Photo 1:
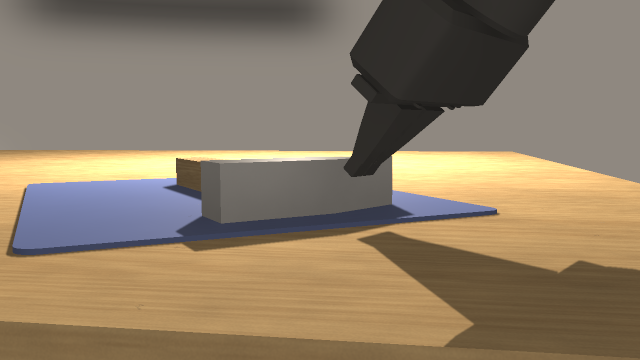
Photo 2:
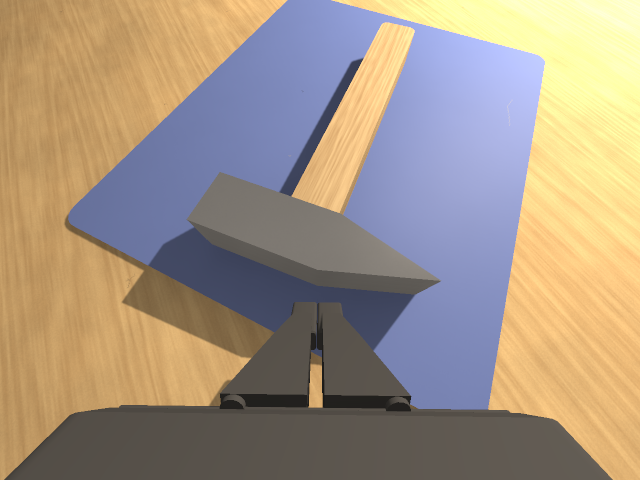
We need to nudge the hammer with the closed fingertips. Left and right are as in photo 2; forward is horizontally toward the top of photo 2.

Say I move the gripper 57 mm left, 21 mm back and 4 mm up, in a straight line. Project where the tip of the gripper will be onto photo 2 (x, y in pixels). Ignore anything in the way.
(172, 362)

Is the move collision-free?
Yes

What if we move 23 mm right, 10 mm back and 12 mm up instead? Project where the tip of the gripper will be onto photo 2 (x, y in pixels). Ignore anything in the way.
(377, 331)
